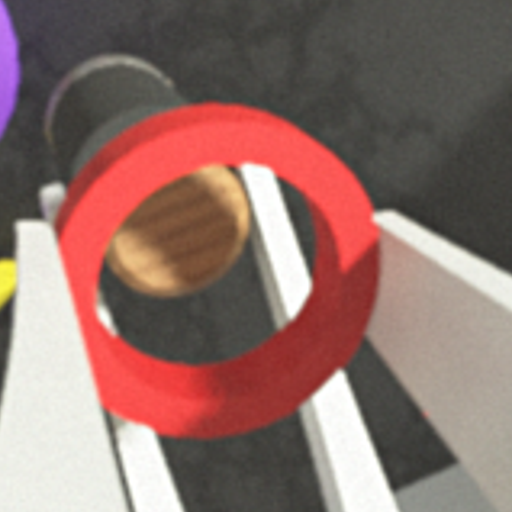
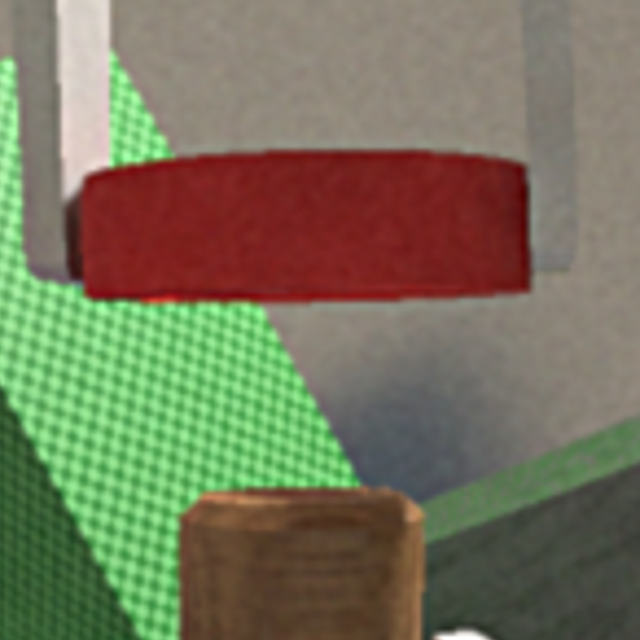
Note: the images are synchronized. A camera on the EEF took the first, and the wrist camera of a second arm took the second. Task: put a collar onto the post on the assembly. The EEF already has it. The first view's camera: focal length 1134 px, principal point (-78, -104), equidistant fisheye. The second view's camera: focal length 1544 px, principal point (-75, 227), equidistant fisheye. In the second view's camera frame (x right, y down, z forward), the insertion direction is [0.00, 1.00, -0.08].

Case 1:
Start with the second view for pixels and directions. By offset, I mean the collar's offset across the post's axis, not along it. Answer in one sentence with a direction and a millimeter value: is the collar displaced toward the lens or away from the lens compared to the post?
It is displaced 1.1 mm away from the lens.
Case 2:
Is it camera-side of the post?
No.
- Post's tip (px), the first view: (176, 229)
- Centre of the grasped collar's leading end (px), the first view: (203, 259)
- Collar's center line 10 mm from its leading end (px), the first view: (218, 283)
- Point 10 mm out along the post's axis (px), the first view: (188, 249)
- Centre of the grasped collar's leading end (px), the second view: (307, 297)
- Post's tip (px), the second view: (300, 494)
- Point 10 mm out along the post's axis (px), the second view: (301, 387)
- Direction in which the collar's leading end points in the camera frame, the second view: [0.00, 1.00, -0.08]
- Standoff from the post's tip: 18.4 mm
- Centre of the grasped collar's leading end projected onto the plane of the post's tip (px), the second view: (308, 493)
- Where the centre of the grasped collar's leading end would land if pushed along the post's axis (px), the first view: (180, 221)
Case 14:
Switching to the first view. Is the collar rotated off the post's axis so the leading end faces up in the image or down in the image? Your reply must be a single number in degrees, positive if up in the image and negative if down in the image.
0
